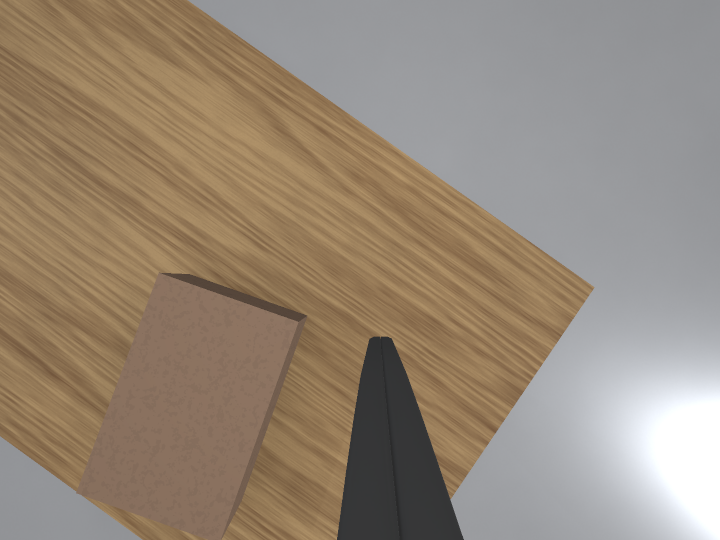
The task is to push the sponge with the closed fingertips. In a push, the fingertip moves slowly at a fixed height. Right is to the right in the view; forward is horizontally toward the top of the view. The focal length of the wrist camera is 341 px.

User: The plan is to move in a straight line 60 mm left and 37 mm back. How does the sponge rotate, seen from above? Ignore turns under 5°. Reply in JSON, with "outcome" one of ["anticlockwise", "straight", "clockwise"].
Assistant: {"outcome": "clockwise"}

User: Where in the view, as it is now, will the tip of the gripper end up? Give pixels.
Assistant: (237, 432)

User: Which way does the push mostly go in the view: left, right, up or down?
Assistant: left

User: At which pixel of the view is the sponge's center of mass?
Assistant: (203, 395)

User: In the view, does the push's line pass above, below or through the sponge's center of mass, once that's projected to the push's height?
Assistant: Below it
